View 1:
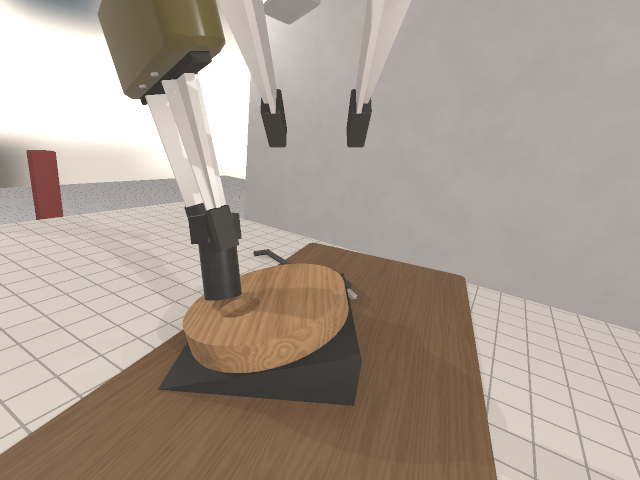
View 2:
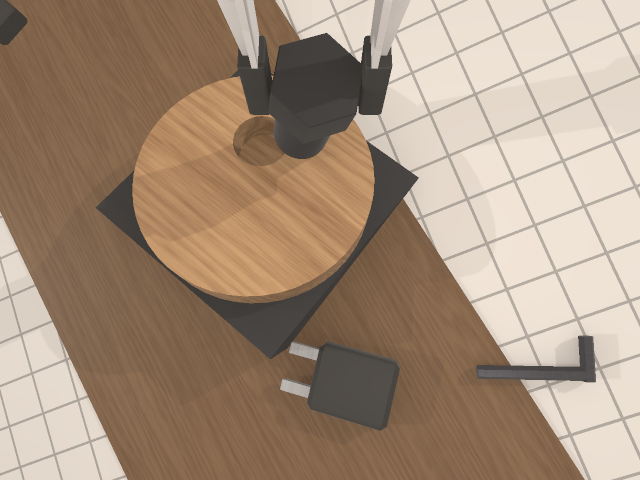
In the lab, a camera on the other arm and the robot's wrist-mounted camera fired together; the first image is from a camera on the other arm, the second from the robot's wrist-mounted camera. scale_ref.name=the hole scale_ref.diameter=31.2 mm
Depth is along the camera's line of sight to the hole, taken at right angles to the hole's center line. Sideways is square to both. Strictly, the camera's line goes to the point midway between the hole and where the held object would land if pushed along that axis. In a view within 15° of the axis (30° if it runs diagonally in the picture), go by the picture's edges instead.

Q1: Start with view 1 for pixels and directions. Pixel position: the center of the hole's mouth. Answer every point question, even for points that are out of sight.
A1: x=239, y=306
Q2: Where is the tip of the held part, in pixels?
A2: x=223, y=296
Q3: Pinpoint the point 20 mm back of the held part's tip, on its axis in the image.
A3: x=220, y=272
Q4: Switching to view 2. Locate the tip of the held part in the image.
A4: x=300, y=132
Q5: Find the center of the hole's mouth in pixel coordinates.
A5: x=261, y=140
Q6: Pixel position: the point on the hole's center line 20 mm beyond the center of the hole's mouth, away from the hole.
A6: x=256, y=120
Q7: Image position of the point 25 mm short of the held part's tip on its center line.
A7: x=306, y=116
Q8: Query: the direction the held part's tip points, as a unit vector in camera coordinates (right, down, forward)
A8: [-0.14, 0.08, 0.99]
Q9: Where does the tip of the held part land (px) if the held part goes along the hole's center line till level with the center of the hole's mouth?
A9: x=301, y=136
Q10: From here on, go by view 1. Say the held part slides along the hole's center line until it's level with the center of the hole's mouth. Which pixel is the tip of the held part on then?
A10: x=225, y=300
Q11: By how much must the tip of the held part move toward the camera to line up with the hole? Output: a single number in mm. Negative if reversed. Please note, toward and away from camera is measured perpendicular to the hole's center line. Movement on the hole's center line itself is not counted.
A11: 20
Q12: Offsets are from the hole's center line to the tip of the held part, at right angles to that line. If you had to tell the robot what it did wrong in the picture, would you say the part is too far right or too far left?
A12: I'd say it's too far left.
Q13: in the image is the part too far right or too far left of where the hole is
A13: too far left
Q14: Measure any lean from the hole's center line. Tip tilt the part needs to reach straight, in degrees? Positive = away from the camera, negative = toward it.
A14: +12°
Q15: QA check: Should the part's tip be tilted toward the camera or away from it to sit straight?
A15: The tip should be tilted 12° away from the camera.
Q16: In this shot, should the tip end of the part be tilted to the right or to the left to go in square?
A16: It should be tilted to the right.
